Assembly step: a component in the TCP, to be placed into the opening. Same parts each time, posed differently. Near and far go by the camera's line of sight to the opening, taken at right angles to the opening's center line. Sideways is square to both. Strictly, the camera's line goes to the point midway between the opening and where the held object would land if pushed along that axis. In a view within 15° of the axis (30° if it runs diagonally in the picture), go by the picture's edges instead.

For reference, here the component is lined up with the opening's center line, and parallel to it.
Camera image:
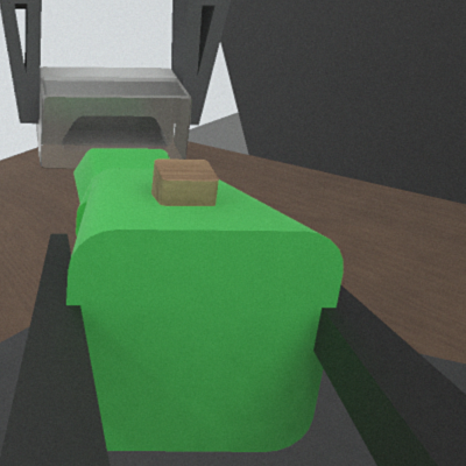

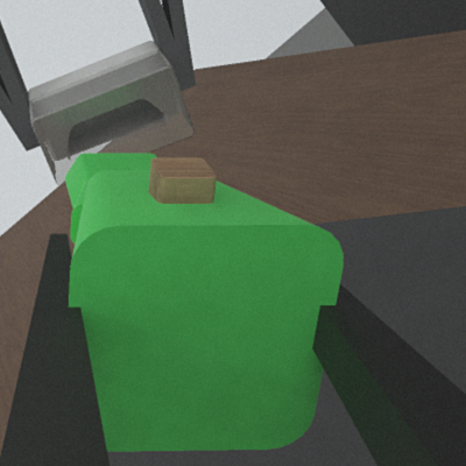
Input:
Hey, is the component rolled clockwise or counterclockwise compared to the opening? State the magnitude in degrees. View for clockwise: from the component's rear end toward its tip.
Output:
23.3° clockwise
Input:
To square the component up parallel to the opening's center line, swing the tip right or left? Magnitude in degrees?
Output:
2.2° right
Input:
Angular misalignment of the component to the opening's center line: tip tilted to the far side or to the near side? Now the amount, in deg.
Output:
0.5° to the far side
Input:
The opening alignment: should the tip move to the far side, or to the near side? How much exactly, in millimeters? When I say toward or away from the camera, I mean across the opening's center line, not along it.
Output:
2 mm to the near side
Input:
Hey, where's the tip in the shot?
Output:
x=115, y=165
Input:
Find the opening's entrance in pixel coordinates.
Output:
x=113, y=128

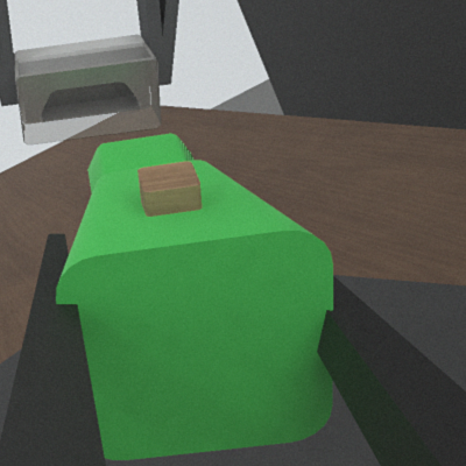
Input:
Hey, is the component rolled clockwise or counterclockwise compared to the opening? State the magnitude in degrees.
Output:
2.2° counterclockwise
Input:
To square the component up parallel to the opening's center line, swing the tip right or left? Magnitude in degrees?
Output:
2.7° left
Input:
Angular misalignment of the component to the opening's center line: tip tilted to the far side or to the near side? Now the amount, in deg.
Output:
2.1° to the near side
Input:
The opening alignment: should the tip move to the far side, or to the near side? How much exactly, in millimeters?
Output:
4 mm to the near side
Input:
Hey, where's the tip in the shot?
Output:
x=137, y=150
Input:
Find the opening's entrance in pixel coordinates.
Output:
x=89, y=102
